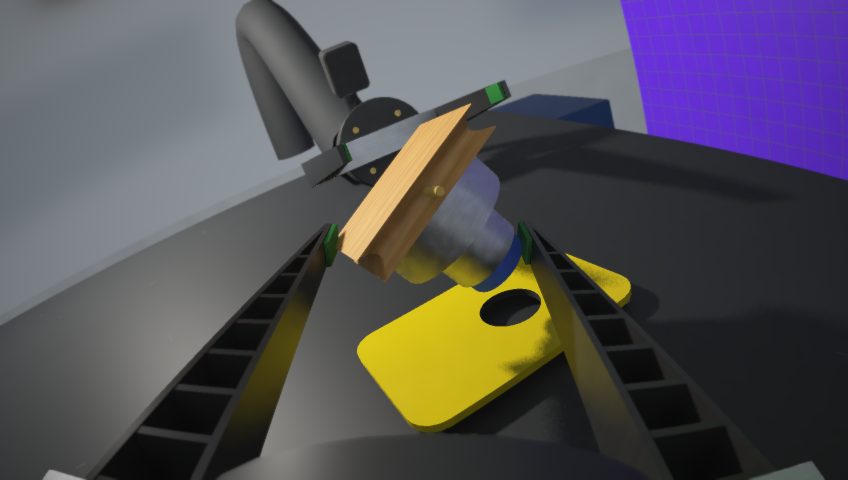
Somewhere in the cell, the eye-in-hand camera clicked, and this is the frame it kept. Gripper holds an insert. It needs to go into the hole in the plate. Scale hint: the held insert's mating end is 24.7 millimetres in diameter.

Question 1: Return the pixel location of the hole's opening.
(510, 306)
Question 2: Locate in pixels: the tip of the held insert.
(498, 265)
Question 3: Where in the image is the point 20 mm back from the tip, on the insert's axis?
(458, 232)
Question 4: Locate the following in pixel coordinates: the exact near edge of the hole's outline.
(514, 324)
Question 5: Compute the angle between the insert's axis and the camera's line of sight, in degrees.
63
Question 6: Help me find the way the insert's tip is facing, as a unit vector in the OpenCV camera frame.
[0.75, 0.58, 0.32]
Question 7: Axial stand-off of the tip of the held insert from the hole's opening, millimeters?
22.5 mm
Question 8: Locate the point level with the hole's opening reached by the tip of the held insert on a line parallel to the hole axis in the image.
(511, 314)
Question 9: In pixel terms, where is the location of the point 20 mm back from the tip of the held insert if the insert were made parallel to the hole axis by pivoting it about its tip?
(484, 216)
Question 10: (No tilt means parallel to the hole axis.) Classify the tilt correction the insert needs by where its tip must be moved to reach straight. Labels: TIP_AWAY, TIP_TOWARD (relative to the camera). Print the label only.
TIP_TOWARD
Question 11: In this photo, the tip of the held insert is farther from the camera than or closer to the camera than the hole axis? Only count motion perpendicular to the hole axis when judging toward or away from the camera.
closer
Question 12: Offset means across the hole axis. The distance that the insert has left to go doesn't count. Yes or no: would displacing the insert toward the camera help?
No
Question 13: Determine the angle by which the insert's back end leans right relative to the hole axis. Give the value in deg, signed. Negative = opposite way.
-31
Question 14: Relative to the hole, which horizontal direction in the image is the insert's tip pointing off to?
Right
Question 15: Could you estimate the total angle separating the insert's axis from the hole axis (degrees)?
31
